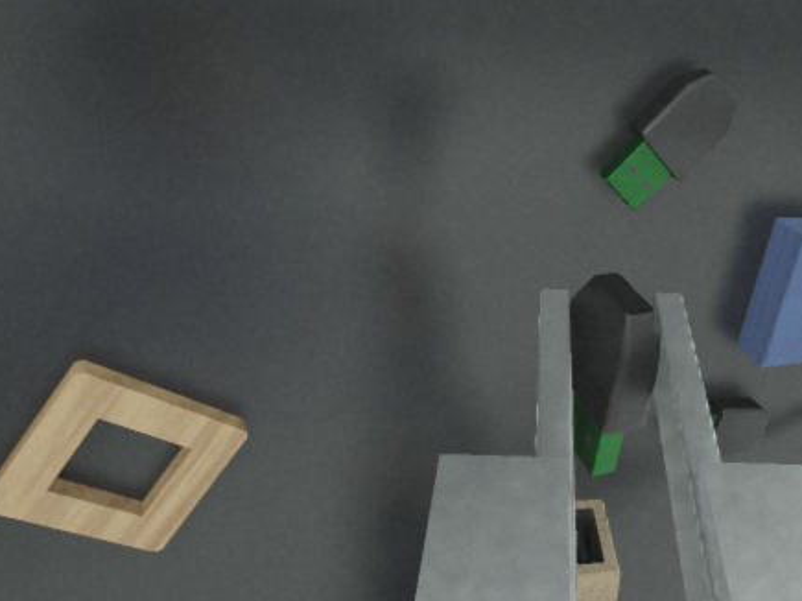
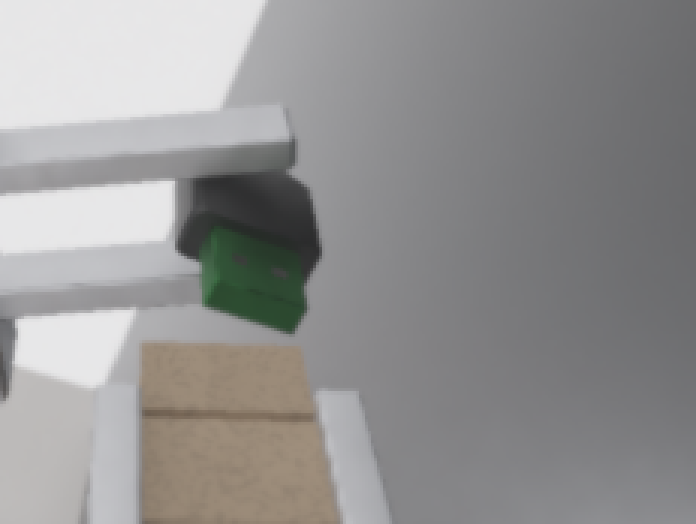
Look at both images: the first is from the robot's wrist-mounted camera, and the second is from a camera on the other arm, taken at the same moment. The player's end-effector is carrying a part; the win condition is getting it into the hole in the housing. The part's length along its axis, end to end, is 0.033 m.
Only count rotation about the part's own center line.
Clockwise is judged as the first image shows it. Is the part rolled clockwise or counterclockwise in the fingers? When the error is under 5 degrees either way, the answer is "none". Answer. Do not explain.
Counterclockwise
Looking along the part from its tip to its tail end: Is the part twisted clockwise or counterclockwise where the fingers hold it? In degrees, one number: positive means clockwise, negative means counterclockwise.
+27
